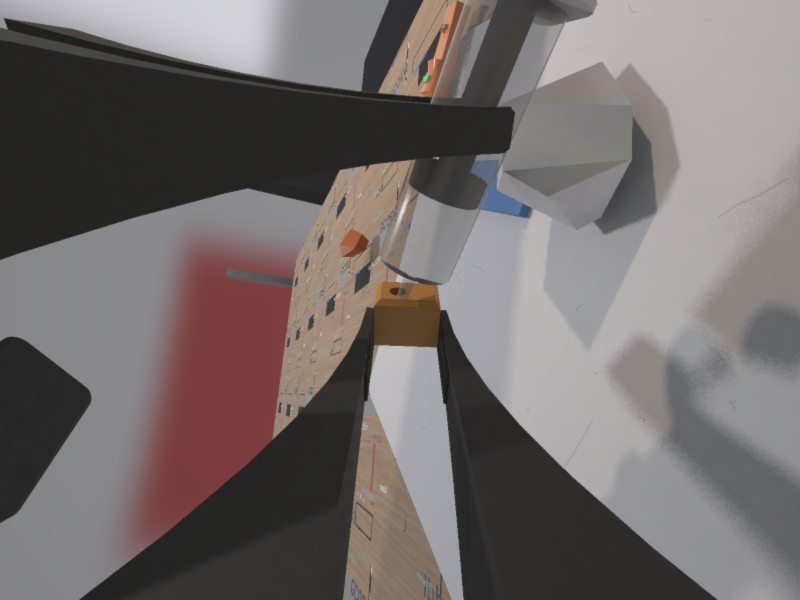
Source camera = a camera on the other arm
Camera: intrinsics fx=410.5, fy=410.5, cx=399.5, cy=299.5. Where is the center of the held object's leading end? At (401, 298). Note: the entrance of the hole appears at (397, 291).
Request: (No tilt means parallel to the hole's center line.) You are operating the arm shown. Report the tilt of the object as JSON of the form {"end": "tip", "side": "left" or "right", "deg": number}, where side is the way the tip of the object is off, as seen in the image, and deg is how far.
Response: {"end": "tip", "side": "left", "deg": 17}

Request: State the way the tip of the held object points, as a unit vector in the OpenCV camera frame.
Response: [-0.32, 0.82, 0.48]

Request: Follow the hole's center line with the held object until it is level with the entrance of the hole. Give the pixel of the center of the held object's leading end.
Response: (401, 302)

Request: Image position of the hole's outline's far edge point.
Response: (398, 287)

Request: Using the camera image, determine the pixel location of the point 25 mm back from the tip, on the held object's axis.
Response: (432, 221)

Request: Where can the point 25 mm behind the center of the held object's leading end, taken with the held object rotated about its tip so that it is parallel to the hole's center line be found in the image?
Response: (405, 216)

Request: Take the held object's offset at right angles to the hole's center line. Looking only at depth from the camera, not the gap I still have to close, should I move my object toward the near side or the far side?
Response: Toward the far side.

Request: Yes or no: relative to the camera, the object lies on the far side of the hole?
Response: No

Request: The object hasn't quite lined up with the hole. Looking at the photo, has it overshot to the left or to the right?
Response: It has overshot to the right.

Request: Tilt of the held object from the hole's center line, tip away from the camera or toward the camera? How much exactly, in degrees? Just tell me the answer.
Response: 1 degree away

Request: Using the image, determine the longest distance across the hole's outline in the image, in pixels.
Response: 17

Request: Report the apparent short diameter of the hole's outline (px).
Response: 8
